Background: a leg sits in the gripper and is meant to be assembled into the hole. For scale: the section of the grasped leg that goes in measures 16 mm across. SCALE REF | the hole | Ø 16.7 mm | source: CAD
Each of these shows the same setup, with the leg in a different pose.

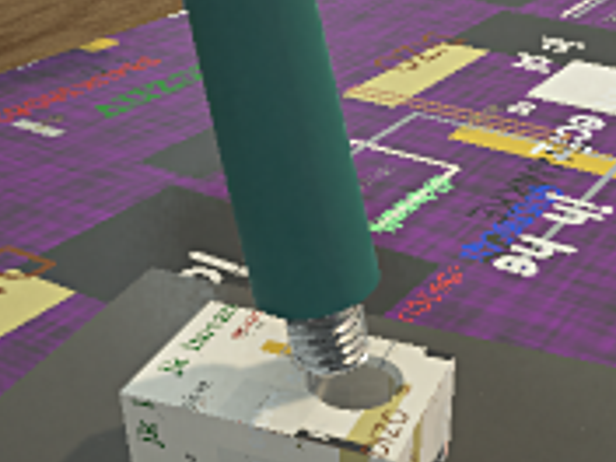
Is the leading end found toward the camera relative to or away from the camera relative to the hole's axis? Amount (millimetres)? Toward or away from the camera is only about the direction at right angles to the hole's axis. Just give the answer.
5.2 mm away
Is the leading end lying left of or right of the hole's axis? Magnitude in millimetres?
4.5 mm left
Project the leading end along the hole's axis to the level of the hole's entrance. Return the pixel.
(333, 365)
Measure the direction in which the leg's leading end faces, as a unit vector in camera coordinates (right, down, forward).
[0.15, 0.80, 0.59]

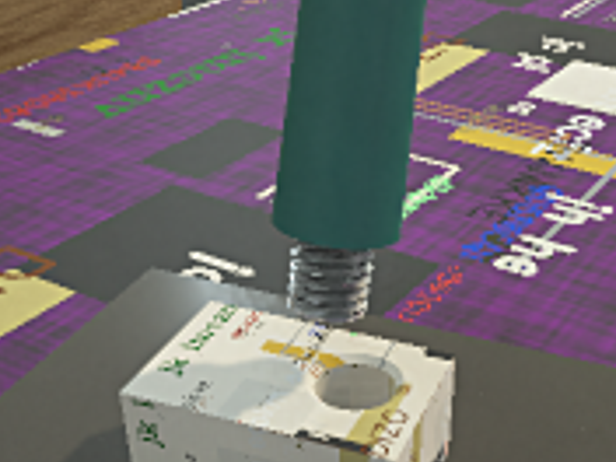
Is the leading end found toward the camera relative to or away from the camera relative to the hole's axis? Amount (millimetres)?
7.7 mm away
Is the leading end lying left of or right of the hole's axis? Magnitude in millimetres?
5.6 mm left
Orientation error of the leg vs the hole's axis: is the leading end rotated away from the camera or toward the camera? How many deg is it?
9° toward
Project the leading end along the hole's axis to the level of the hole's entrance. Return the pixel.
(327, 359)
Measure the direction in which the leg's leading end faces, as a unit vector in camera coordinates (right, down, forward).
[-0.15, 0.88, 0.44]

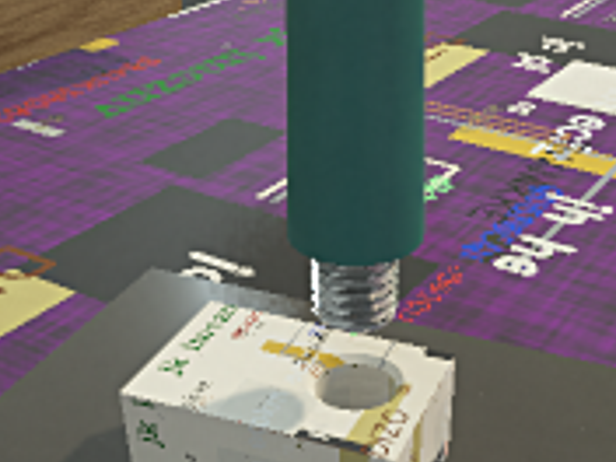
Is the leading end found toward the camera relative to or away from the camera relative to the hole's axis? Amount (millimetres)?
0.0 mm
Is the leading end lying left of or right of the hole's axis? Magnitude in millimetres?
0.0 mm
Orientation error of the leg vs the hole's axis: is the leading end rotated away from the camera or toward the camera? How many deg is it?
0°
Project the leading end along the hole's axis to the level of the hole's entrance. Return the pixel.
(355, 380)
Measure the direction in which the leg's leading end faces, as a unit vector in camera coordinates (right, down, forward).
[-0.03, 0.81, 0.59]

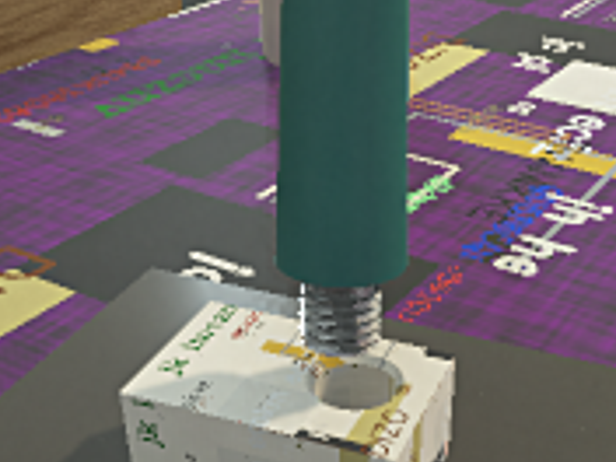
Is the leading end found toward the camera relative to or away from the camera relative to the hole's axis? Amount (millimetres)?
2.8 mm away
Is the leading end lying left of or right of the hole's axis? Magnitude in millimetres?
2.9 mm left
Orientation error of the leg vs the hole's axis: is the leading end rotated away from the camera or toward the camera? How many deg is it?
7° toward
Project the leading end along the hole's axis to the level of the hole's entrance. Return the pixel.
(340, 372)
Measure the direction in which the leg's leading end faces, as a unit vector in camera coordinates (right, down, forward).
[-0.05, 0.87, 0.49]

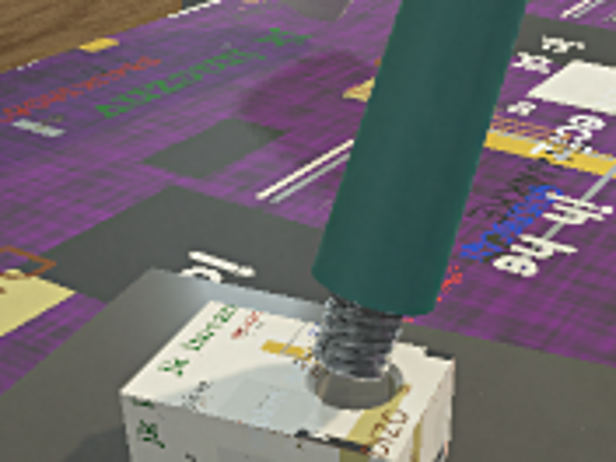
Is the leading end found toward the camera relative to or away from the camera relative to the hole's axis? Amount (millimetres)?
1.2 mm away
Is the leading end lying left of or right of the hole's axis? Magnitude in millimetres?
1.3 mm left
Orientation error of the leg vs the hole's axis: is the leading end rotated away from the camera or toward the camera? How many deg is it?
11° toward
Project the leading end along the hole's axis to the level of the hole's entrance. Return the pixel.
(348, 377)
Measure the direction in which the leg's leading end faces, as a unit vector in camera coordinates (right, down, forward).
[-0.30, 0.87, 0.39]

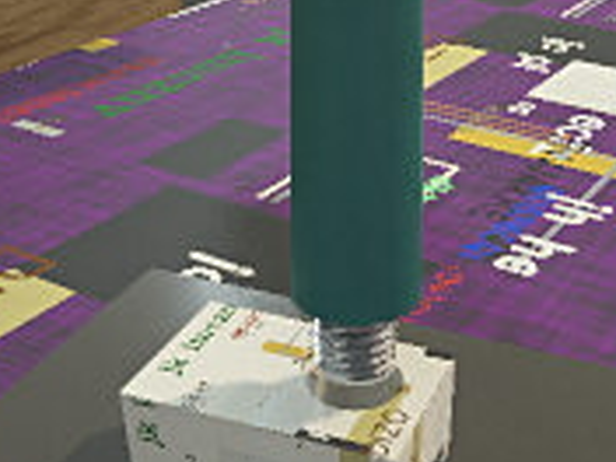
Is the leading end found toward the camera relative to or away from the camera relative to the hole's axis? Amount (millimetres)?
0.0 mm
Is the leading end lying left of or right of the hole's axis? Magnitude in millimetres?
0.1 mm right
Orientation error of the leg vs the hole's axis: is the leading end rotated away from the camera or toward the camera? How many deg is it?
0°
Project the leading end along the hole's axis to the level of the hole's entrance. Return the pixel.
(355, 380)
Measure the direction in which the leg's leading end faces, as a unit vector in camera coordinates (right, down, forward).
[-0.03, 0.81, 0.59]

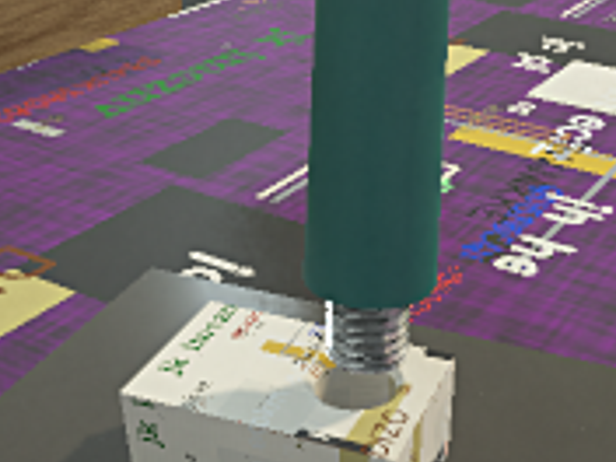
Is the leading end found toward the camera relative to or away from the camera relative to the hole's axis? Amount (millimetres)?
1.5 mm toward
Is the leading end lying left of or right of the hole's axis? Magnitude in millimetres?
2.3 mm right
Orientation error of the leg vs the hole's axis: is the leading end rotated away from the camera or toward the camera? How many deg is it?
2° toward
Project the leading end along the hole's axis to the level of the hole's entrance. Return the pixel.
(366, 385)
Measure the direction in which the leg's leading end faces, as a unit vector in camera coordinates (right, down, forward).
[-0.06, 0.83, 0.55]

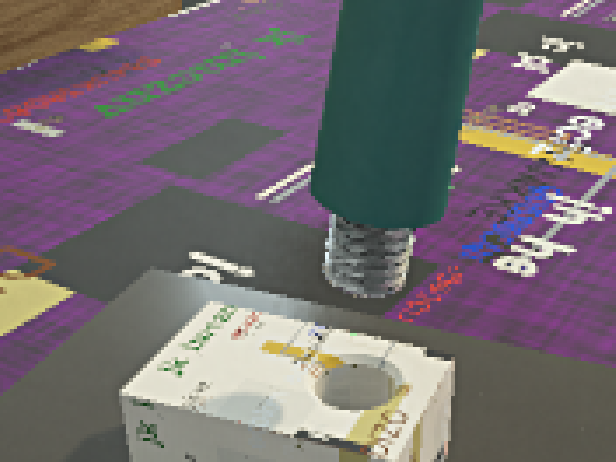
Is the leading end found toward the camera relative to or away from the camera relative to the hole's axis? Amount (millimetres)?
2.4 mm away
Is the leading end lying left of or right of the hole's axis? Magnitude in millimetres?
1.6 mm right
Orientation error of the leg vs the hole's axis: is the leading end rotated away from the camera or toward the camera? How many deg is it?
0°
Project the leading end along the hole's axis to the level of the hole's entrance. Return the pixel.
(363, 373)
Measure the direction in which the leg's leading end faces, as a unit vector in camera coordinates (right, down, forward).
[-0.18, 0.80, 0.57]
